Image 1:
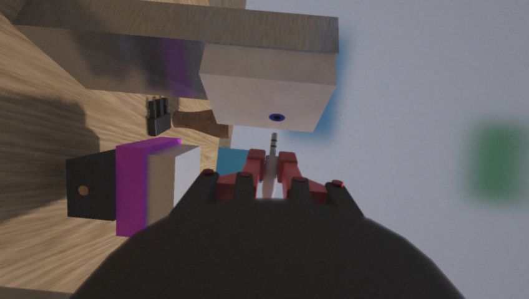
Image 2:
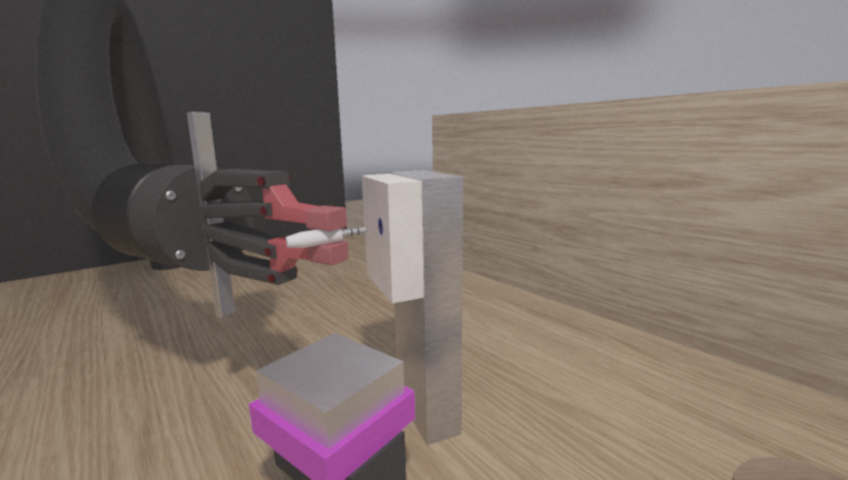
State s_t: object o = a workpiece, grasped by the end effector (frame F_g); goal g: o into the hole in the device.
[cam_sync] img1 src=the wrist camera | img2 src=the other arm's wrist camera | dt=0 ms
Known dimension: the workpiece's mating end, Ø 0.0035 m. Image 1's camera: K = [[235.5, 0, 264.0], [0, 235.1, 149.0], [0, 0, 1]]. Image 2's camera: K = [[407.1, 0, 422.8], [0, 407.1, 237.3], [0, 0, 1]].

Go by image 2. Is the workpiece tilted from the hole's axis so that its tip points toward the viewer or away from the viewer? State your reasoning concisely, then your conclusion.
If it were straight, the workpiece would be seen about 76° from end-on
It's seen about 70° from end-on
Its back end leans 76 - 70 = 6° toward the viewer, so its tip points away from the viewer
Answer: Away
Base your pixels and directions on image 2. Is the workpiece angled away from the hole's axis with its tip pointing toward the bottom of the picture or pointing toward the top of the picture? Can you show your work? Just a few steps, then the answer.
Tip at [366, 229]
30 mm back along its center line: [307, 239]
If it were straight, that would be at [306, 236]
The difference has a component of 3.1 px toward the bottom of the picture
At about 2.06 px/mm, that's 3.1 / 2.06 = 1.5 mm
Its back end leans asin(1.5 / 30) = 3° that way, so its tip points toward the top of the picture
Answer: Up
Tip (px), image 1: [274, 133]
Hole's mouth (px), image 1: [277, 117]
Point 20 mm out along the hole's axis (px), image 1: [274, 149]
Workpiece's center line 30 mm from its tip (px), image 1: [269, 184]
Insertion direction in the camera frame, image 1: [0.09, -0.93, 0.35]
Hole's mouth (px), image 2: [380, 226]
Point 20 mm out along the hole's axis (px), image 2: [343, 230]
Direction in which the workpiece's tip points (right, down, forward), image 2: [0.87, -0.16, 0.46]
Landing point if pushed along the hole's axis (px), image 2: [382, 228]
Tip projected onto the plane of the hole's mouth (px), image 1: [276, 120]
